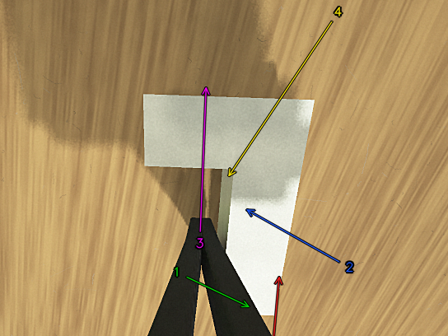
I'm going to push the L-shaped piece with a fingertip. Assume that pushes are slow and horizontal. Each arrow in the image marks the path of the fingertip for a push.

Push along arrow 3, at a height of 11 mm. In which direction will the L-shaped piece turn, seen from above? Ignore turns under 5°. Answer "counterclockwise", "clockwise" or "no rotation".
clockwise
